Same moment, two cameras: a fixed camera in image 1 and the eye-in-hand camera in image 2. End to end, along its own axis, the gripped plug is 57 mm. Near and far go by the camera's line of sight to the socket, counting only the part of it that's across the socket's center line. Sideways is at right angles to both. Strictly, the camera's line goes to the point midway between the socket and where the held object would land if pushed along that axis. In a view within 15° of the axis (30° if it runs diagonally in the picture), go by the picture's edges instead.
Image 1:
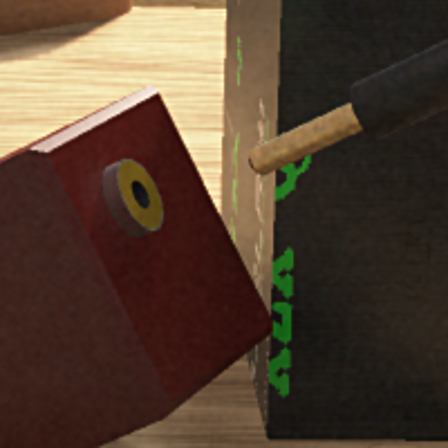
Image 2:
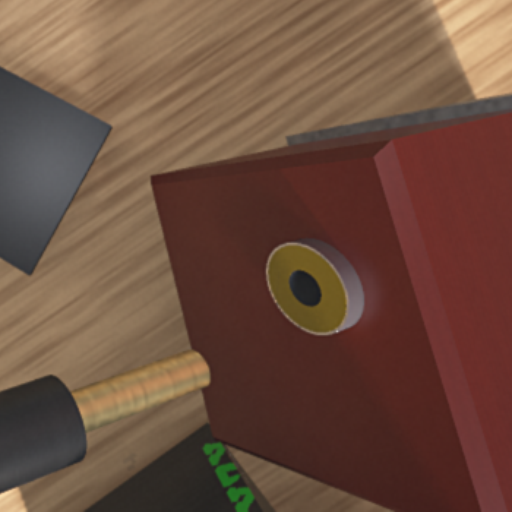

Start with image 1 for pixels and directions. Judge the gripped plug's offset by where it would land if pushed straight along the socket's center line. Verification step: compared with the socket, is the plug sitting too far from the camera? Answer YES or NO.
YES

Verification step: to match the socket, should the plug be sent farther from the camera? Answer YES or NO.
NO

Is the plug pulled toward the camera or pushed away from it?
pushed

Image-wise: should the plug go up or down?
Up

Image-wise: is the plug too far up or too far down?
Too far down

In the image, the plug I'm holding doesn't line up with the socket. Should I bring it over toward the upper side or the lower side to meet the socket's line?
upper
